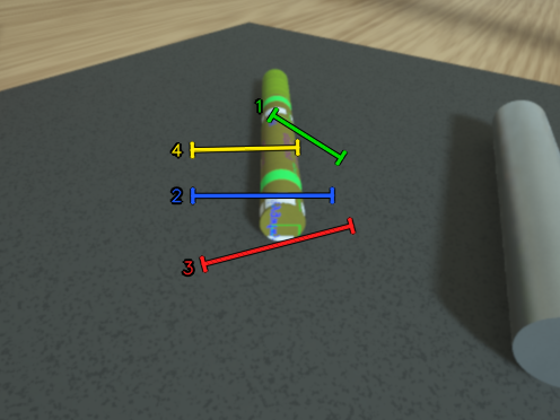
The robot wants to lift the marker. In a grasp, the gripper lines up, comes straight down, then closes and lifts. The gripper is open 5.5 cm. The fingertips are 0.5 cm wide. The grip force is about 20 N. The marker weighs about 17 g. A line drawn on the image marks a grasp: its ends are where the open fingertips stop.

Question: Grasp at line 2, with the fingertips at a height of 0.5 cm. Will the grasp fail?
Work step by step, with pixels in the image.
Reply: Open fingertips: (192, 195) and (332, 195)
Way in: clear.
The fingers overlap it by 1.1 cm from their tips.
Width at the pads: 1.5 cm
Once gripped, the pads press on it about 5° from head-on.
Weight: about 17 g
Center of mass: (277, 131), 5.0 cm horizontally from the middle of where it's gripped
The pads can hold that.
Answer: No.
